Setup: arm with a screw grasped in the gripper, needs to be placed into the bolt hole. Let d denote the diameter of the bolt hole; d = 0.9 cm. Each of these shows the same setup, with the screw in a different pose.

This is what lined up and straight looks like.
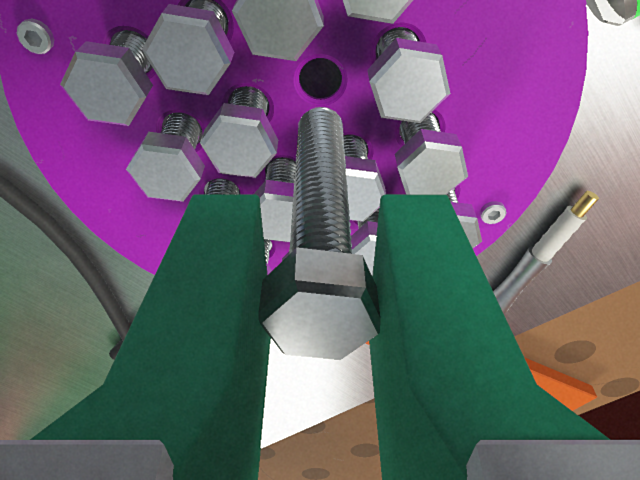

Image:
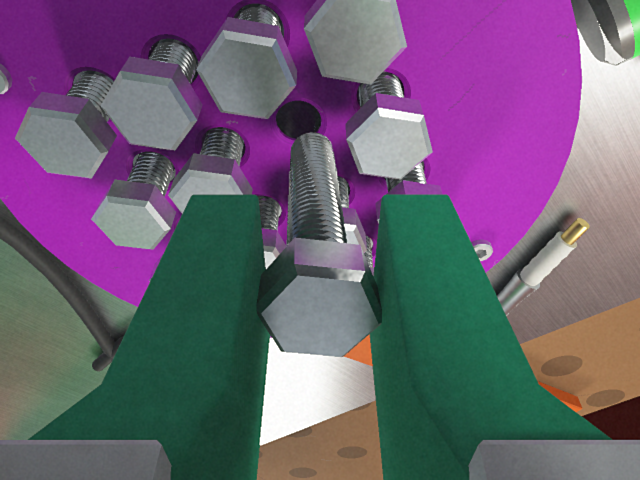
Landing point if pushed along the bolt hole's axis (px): (312, 126)

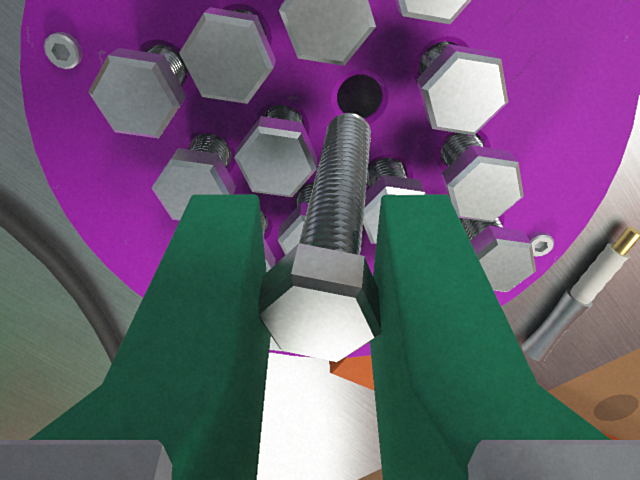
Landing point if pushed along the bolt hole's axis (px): (345, 109)

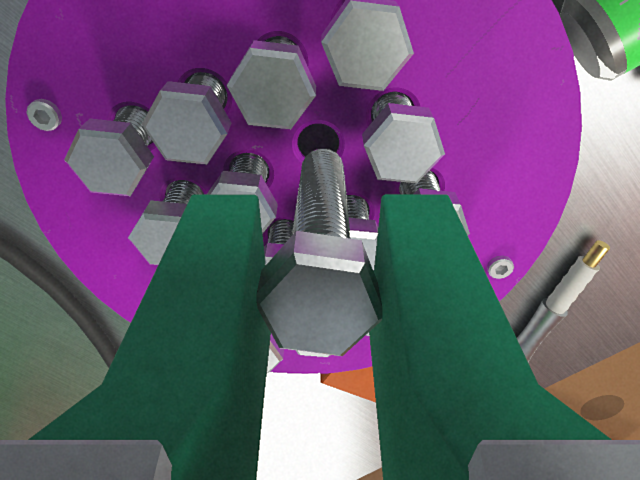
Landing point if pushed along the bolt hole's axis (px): (322, 139)

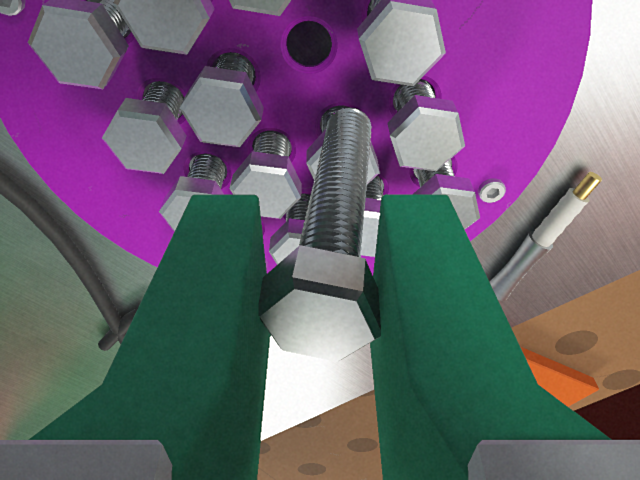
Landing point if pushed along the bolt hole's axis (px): (345, 82)

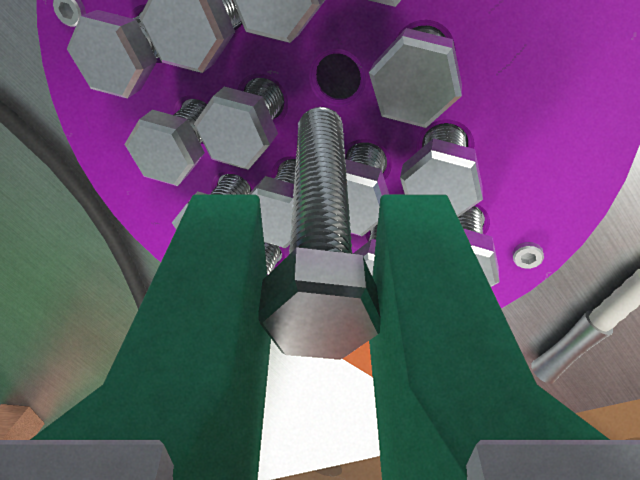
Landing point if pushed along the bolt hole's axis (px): (336, 100)

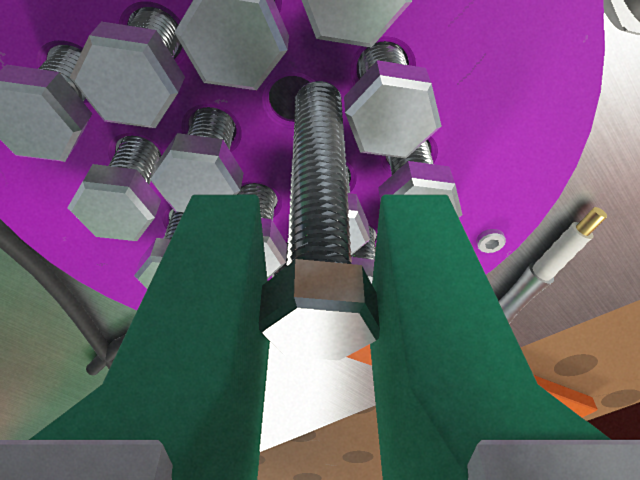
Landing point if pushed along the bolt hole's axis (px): (318, 88)
